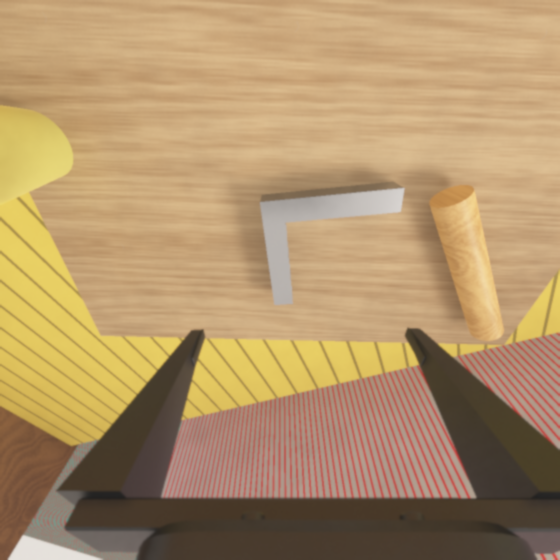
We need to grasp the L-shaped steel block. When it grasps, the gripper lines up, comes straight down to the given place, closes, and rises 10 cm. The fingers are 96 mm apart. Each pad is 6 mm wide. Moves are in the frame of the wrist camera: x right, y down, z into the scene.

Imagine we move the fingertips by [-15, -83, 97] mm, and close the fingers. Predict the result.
A finger hits the L-shaped steel block on the way in.

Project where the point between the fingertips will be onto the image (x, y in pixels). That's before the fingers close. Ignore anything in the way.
[276, 211]

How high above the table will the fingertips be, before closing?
13 mm

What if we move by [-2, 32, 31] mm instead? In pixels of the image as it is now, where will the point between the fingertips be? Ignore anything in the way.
[296, 375]

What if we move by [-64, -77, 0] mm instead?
[170, 171]

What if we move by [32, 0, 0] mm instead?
[371, 332]

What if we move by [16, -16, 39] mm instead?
[324, 294]

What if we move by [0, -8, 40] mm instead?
[298, 306]

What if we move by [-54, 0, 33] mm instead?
[210, 321]

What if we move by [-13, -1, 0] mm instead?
[276, 330]

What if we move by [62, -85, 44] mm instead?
[393, 187]
